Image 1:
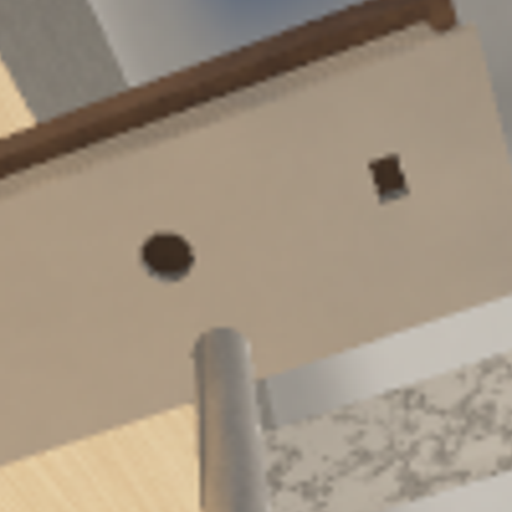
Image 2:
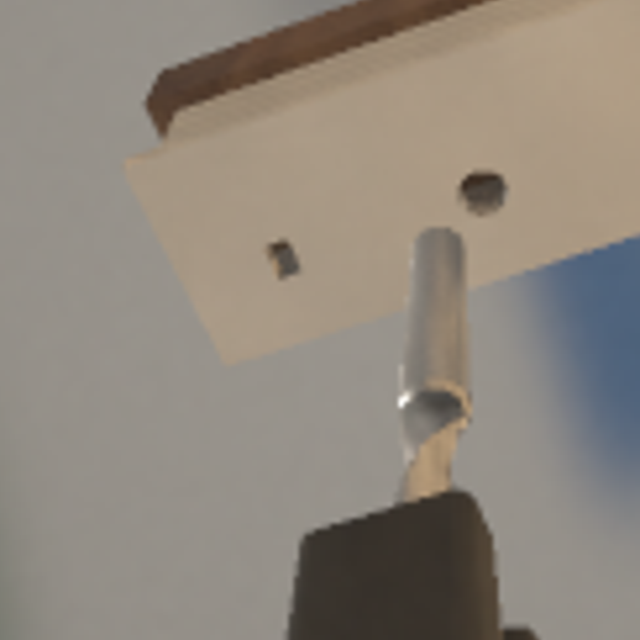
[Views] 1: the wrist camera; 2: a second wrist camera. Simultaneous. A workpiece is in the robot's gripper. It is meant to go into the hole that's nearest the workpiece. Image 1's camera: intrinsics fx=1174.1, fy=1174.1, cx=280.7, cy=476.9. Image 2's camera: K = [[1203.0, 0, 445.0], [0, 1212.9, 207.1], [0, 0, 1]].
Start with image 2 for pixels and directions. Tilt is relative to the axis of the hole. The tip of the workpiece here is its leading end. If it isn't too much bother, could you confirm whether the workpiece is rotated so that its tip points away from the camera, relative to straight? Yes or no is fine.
Yes
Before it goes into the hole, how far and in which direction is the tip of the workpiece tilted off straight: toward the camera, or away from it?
6.8° away from the camera
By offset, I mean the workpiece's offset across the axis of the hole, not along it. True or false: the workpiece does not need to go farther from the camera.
False
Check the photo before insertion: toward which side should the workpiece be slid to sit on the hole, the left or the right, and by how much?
The right, 6.7 mm
